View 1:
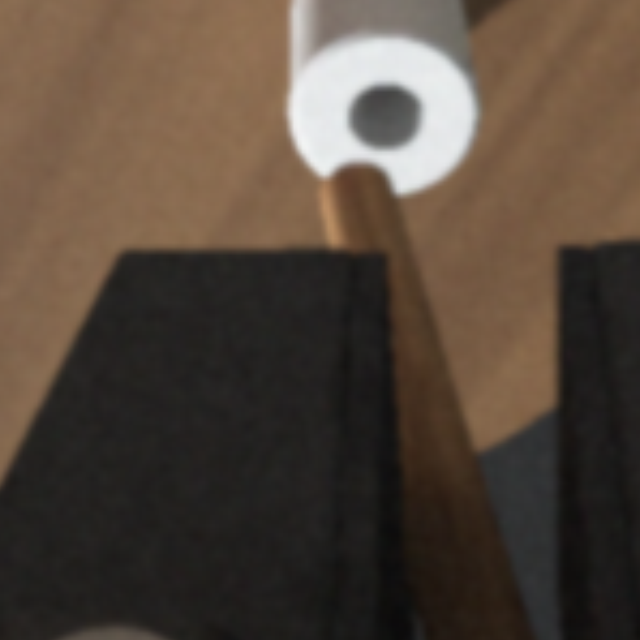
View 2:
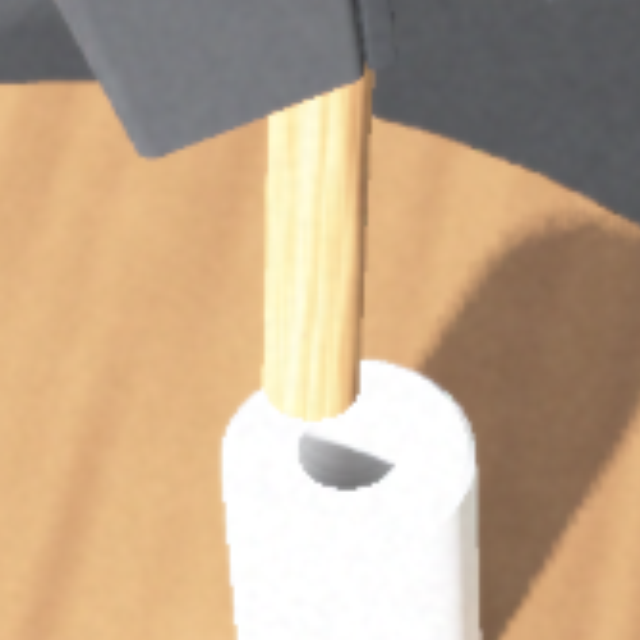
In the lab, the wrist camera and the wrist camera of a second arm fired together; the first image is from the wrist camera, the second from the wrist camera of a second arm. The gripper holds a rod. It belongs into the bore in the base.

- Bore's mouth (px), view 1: (386, 117)
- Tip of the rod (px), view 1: (357, 193)
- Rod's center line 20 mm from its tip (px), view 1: (414, 408)
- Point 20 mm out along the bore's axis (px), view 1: (404, 328)
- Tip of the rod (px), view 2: (311, 387)
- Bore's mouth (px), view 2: (348, 450)
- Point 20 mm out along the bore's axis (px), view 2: (329, 129)
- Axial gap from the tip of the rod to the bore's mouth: 6 mm
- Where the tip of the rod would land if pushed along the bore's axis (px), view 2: (318, 481)
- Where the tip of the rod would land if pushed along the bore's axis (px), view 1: (354, 135)

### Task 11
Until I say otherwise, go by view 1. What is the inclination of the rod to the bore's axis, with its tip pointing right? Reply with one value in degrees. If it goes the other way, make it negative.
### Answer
-6

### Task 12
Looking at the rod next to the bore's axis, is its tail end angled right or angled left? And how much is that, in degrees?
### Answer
6° right

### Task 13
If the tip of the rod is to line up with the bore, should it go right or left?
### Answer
Right

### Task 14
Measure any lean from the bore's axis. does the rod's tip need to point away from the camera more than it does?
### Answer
no

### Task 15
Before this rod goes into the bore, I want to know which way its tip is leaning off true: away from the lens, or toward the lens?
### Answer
Away from the lens

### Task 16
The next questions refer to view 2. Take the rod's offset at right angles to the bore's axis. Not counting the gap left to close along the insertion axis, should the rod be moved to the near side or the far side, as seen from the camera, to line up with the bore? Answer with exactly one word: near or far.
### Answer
far

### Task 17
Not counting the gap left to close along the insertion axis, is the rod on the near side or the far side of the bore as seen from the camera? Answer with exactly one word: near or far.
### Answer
near

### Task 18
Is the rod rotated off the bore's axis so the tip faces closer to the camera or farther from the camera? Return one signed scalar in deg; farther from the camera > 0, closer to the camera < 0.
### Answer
-5

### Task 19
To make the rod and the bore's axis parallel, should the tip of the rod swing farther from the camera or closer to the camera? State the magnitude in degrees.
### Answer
5° farther
